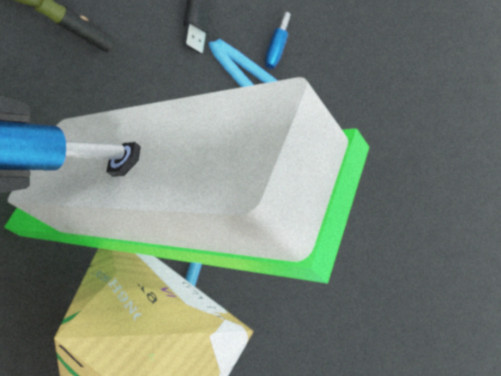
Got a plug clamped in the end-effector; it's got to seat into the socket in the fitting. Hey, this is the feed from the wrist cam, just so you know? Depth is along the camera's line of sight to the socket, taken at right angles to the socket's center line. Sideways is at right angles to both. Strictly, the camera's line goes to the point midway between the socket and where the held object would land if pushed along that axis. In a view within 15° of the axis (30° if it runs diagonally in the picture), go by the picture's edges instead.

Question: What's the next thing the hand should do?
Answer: Swing the plug's rear end 29.4° toward the top of the picture and 16.0° further from the camera, pivoting on its tip. Move the plug 1.1 mm toward the bottom of the picture. Then push it straight in.
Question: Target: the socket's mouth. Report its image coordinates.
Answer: [120, 156]
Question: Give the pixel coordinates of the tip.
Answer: [121, 151]
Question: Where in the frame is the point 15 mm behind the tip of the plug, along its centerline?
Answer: [67, 149]
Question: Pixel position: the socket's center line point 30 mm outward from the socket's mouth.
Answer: [20, 79]
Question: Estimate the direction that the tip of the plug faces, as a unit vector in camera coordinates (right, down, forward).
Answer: [0.60, 0.00, 0.80]
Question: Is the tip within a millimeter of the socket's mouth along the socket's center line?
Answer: yes
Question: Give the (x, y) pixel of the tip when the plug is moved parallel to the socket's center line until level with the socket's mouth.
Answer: [123, 153]
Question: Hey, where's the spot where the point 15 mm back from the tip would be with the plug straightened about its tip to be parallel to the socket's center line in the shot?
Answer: [75, 115]
